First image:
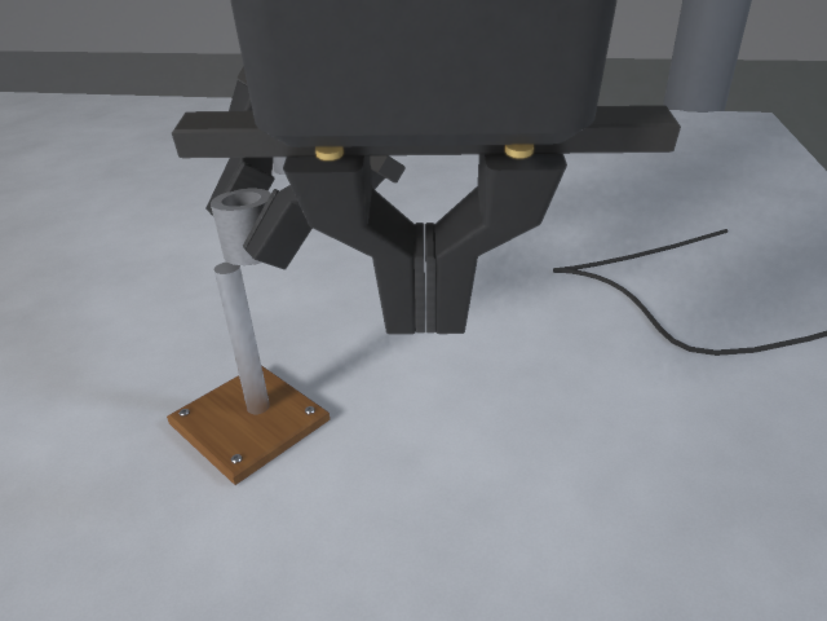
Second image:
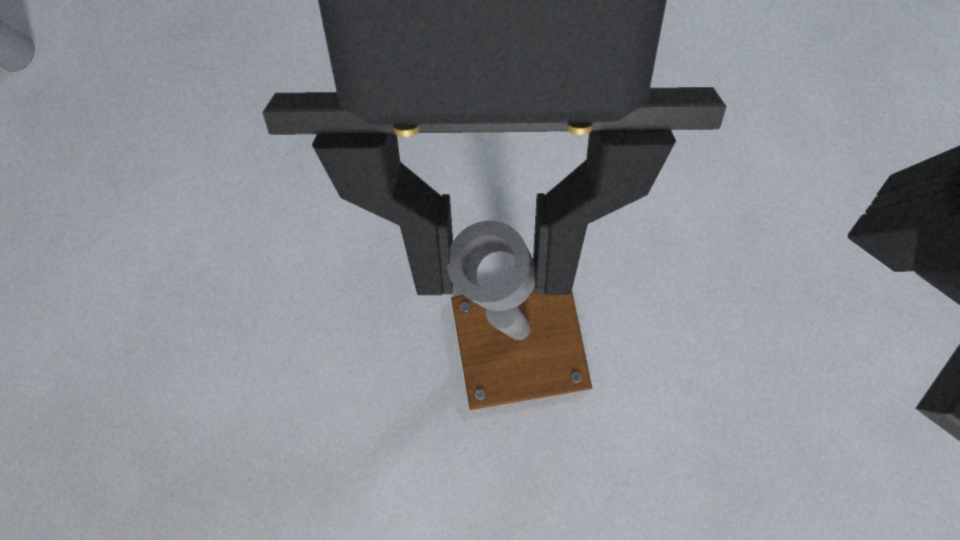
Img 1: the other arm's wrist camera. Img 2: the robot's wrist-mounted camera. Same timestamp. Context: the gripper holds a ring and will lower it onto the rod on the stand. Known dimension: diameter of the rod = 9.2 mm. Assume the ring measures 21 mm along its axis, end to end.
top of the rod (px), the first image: (226, 267)
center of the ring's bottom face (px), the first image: (252, 252)
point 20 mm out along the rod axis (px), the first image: (215, 216)
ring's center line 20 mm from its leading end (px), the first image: (241, 200)
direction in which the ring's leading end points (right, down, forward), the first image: [0.06, 0.85, 0.52]
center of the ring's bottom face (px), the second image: (499, 274)
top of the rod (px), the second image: (501, 312)
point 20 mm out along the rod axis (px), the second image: (493, 304)
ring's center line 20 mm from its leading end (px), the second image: (488, 261)
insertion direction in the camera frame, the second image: [0.13, 0.17, 0.98]
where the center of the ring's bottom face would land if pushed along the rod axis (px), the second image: (500, 275)
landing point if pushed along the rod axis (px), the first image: (253, 258)

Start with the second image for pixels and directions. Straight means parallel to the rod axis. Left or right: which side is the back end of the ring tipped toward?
Left

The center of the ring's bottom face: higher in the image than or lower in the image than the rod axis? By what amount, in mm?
higher, 10.5 mm

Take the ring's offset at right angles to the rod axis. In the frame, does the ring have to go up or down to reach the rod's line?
It has to go down in the frame.
